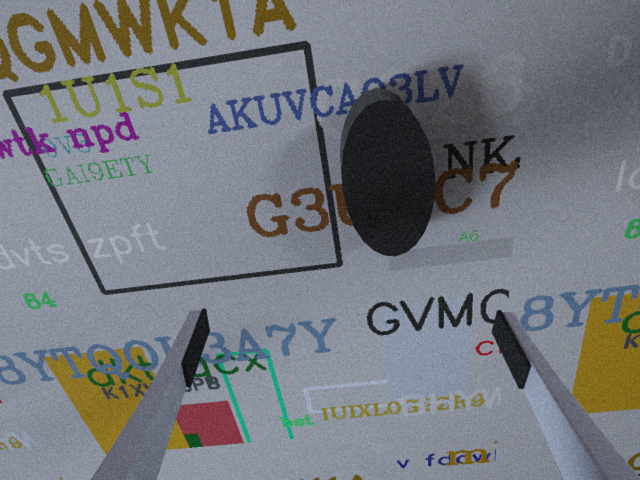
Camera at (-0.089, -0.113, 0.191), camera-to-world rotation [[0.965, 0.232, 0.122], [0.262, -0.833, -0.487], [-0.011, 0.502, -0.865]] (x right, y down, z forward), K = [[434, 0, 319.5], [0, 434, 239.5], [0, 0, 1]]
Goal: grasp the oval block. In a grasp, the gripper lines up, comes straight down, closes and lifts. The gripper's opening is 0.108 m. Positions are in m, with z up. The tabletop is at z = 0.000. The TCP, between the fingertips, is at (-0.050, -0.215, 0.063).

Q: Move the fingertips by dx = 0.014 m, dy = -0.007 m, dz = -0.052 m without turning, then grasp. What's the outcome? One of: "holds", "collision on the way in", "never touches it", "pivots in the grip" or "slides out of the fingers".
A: never touches it

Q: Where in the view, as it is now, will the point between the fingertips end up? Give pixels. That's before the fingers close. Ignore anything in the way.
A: (368, 266)

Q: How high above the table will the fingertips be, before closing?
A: 0.011 m

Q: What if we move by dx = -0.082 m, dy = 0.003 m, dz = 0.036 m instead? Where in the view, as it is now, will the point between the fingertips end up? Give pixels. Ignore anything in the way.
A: (80, 335)

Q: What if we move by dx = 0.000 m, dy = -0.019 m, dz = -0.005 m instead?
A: (336, 345)
